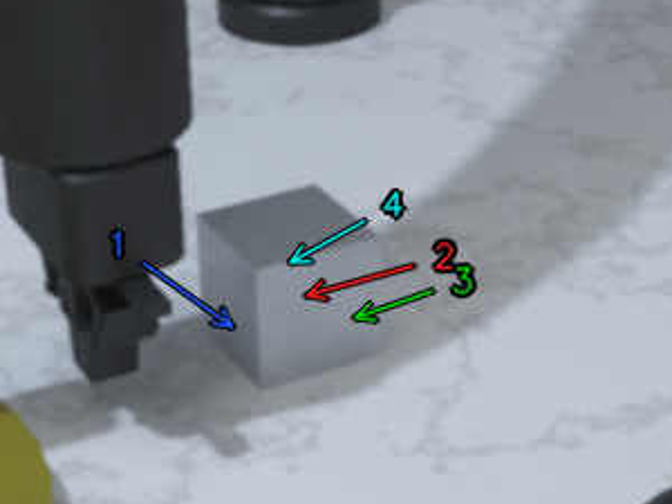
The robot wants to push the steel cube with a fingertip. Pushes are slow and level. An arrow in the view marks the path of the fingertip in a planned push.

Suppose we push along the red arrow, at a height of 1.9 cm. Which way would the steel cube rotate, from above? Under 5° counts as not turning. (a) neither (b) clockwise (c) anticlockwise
a
